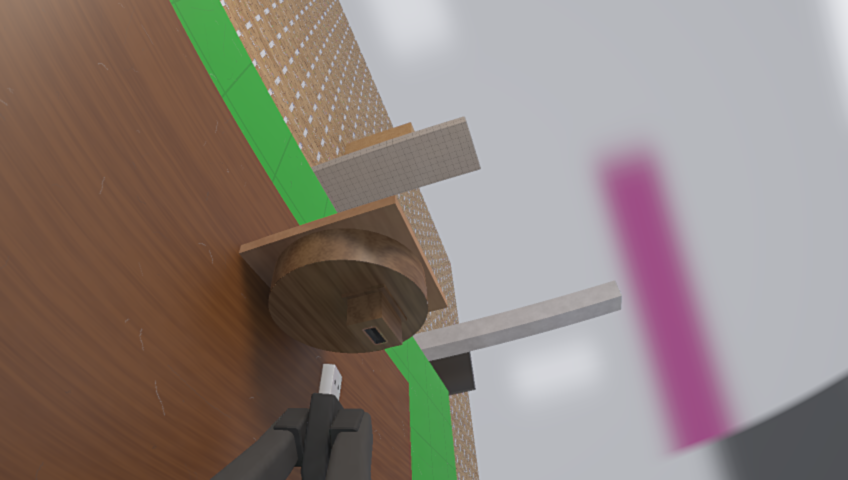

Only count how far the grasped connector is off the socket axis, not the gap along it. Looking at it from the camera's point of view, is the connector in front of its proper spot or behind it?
front
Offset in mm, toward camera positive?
6.7 mm
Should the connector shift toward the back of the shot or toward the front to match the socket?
Toward the back
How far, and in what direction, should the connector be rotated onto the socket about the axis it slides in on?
15.7 degrees counterclockwise
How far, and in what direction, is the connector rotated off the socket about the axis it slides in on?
15.7 degrees clockwise
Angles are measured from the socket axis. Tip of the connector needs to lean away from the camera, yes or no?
Yes
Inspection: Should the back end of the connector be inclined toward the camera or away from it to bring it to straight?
The back end should be inclined 5.7° toward the camera.
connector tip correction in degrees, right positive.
-5.6
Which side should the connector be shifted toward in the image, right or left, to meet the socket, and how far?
Right, 16.4 mm
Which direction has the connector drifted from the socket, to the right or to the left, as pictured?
It has drifted to the left.
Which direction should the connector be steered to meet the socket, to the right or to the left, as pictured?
It should be steered to the right.
